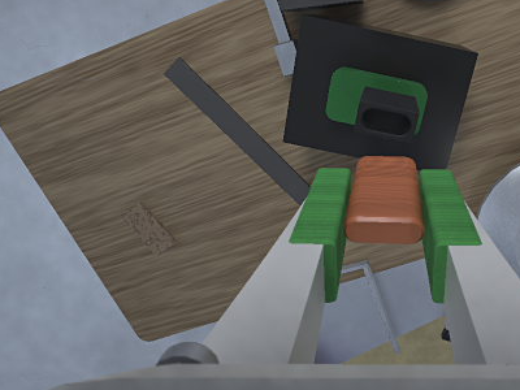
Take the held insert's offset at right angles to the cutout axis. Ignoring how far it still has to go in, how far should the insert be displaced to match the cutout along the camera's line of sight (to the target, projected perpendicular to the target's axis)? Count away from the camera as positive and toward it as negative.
-1.3 mm
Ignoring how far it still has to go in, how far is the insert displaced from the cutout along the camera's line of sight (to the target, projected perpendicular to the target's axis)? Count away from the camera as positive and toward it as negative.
+1.3 mm
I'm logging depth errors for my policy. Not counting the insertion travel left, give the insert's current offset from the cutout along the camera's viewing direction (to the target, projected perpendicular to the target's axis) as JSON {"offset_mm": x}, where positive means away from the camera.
{"offset_mm": 1.3}
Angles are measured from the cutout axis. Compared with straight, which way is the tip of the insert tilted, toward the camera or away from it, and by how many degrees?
Toward the camera, 2°
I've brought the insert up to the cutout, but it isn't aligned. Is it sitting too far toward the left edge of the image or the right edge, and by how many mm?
The right edge, 1.0 mm
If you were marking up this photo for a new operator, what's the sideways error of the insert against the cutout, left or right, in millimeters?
Right, 1.0 mm
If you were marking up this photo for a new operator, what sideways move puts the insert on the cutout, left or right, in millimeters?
Left, 1.0 mm
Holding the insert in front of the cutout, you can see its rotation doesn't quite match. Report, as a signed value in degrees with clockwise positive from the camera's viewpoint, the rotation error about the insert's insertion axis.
-11 degrees
